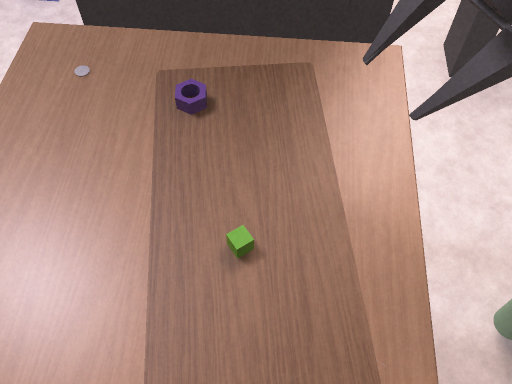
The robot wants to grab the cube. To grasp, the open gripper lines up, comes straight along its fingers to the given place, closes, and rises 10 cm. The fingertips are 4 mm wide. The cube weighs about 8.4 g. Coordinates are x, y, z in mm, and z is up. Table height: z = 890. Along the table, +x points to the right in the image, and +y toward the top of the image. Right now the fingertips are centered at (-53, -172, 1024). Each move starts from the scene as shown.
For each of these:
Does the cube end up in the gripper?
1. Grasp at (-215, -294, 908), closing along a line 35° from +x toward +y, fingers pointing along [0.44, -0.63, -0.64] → No.
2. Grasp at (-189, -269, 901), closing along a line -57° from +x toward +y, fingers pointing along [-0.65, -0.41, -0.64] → Yes.
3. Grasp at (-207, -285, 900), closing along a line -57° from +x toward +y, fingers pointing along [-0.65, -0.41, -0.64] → Yes.
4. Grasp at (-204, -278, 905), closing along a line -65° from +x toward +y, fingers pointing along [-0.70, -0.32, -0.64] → Yes.
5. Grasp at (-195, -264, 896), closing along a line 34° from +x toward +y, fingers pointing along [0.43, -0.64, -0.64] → Yes.
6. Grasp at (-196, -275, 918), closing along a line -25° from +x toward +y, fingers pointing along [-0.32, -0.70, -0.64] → No.
